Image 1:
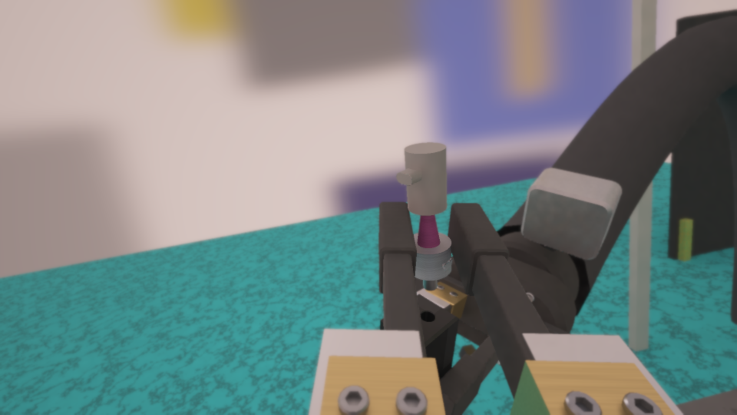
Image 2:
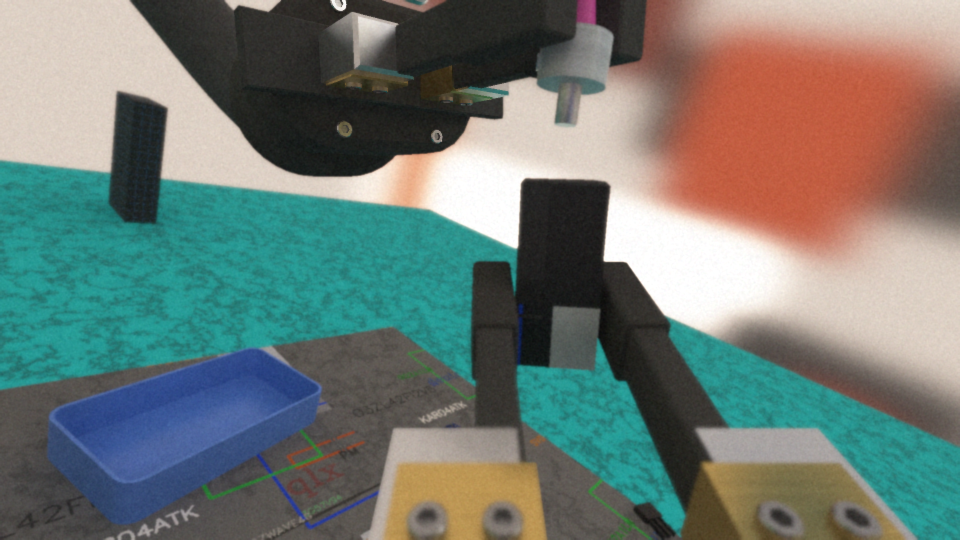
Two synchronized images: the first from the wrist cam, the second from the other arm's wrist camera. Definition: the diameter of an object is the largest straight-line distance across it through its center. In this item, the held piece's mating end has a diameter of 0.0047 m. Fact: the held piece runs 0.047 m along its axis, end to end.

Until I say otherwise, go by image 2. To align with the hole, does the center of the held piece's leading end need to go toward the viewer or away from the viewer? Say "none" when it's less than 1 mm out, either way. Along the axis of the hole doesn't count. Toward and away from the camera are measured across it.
Away
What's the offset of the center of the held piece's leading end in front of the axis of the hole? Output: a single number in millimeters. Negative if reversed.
1.4
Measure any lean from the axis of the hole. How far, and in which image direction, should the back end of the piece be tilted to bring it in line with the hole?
4.2° to the left
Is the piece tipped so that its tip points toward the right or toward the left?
Its tip points toward the left.
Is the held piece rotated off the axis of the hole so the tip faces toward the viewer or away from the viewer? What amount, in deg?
4.9° toward
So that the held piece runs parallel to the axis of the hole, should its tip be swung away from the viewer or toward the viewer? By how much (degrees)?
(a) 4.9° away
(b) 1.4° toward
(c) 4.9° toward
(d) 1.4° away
a
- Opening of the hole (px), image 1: (427, 316)
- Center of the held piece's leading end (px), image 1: (430, 286)
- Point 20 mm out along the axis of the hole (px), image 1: (432, 267)
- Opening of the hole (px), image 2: (555, 179)
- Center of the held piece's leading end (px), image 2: (565, 125)
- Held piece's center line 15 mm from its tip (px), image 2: (575, 48)
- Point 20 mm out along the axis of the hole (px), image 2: (561, 79)
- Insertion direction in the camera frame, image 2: [-0.03, 0.98, 0.22]
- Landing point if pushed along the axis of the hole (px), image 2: (561, 179)
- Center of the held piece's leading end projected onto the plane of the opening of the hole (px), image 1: (427, 312)
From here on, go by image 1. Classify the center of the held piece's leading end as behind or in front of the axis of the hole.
Behind
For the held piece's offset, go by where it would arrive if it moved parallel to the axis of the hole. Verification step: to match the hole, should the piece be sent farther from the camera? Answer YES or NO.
NO
